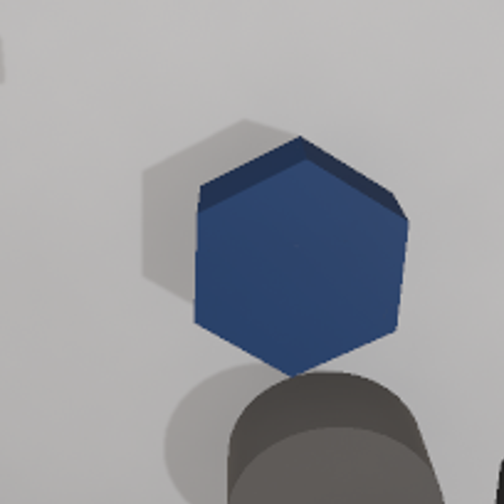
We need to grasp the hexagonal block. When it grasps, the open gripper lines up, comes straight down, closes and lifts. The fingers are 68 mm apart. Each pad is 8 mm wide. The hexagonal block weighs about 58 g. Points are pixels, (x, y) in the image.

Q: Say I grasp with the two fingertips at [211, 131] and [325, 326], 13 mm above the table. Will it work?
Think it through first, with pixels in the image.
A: Way in: a finger hits the hexagonal block at [320, 363].
Answer: No.
